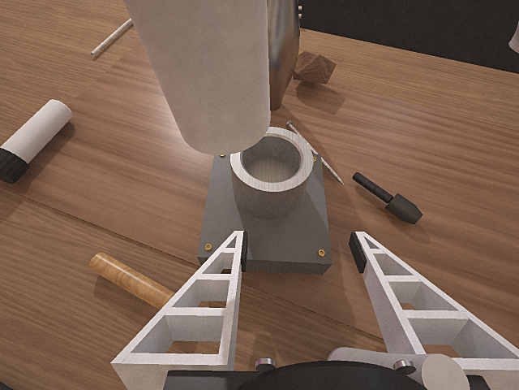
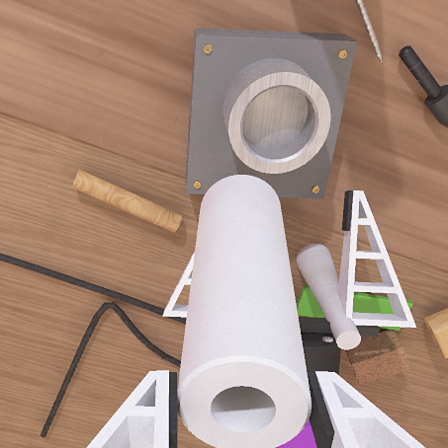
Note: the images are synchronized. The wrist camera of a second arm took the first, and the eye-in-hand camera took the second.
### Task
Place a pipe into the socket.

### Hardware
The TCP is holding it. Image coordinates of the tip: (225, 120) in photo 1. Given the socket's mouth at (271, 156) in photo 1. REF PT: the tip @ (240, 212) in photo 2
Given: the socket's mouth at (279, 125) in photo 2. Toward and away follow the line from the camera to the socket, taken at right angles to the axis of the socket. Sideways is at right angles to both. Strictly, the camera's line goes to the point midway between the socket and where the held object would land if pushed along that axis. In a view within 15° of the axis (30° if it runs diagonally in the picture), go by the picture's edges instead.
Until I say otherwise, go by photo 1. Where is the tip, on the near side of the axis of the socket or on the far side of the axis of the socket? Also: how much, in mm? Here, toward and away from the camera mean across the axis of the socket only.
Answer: near side, 21.1 mm
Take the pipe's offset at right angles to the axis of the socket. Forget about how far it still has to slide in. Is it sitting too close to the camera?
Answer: Yes
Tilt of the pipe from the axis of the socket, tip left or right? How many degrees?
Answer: right, 5°
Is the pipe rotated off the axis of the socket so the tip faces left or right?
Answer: right
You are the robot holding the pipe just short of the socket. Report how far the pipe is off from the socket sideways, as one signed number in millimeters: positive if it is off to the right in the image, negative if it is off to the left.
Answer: -19.7 mm
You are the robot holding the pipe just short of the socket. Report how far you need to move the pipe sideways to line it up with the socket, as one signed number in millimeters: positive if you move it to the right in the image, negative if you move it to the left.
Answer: +19.7 mm
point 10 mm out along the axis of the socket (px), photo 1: (273, 143)
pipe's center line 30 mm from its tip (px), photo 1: (204, 27)
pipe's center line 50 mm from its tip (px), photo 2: (241, 281)
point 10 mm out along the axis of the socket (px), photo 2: (283, 132)
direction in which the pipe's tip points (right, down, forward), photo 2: [0.11, -0.55, 0.82]
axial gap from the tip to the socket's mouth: 43.6 mm
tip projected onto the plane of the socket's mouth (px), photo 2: (230, 171)
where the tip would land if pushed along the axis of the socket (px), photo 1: (231, 189)
